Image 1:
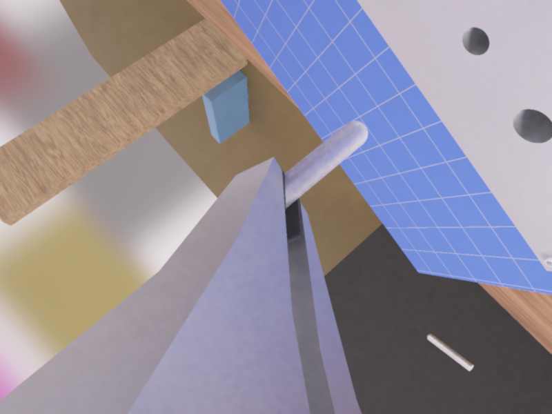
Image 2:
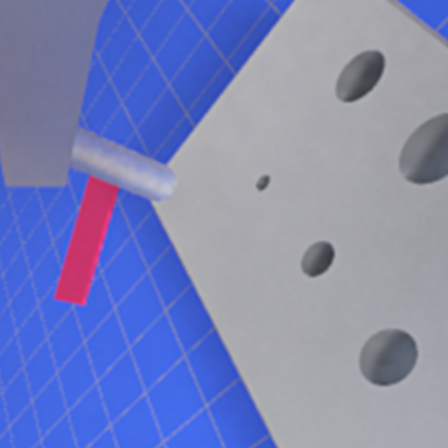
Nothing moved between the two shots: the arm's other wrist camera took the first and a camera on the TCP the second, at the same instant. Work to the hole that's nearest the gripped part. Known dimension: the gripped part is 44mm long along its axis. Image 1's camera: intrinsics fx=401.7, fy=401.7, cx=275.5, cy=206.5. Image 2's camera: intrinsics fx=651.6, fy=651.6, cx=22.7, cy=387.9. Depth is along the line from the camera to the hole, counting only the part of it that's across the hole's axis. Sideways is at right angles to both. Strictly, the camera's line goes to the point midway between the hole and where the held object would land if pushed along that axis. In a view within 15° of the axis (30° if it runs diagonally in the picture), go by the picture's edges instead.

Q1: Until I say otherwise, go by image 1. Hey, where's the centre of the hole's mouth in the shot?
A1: [475, 41]
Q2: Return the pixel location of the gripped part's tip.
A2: [363, 126]
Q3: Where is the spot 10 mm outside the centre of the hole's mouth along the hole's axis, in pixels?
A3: [451, 61]
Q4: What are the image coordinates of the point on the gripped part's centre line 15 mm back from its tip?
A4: [317, 164]
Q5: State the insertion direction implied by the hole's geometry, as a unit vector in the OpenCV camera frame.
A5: [0.75, -0.61, 0.25]
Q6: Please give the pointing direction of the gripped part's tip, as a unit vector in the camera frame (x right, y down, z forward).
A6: [0.75, -0.62, 0.22]
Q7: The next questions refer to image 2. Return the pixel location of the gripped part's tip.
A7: [171, 188]
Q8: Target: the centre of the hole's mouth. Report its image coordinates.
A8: [317, 259]
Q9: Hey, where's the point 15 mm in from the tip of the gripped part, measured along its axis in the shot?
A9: [105, 160]
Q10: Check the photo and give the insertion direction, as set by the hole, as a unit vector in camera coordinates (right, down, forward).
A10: [0.84, 0.19, 0.50]
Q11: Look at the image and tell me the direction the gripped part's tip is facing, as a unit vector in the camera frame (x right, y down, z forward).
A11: [0.86, 0.17, 0.49]
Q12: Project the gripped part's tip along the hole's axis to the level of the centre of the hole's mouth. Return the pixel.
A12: [314, 256]
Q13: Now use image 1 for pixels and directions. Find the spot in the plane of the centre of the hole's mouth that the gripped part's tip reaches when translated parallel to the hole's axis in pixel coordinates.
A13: [473, 38]
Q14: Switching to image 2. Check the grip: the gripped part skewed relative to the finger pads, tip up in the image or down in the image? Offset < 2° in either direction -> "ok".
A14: ok
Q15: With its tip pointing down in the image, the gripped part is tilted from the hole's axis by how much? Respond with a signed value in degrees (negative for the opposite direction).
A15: -1.5
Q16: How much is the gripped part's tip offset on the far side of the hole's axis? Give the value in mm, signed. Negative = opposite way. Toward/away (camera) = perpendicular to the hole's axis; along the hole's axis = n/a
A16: 1.0
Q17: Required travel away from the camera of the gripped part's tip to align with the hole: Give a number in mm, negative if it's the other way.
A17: -1.0
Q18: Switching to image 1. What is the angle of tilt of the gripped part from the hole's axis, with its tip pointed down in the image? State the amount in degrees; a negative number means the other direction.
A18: -0.4
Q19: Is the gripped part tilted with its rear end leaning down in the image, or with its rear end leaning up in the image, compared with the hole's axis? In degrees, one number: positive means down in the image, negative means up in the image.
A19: 0.4
